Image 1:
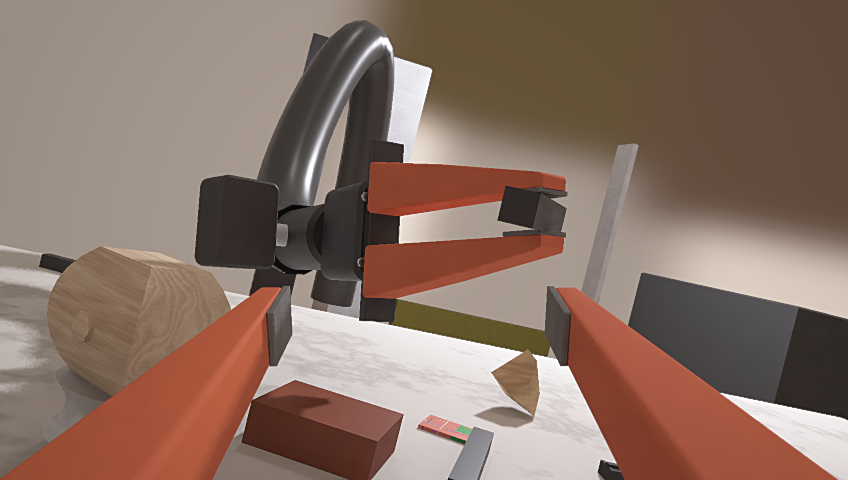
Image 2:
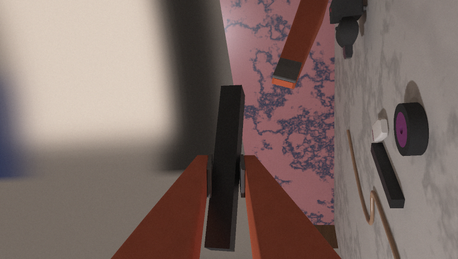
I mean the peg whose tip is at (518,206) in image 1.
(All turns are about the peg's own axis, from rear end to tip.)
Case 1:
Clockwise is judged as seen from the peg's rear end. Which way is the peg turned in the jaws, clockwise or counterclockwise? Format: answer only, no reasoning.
counterclockwise
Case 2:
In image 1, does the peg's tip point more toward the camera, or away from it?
toward
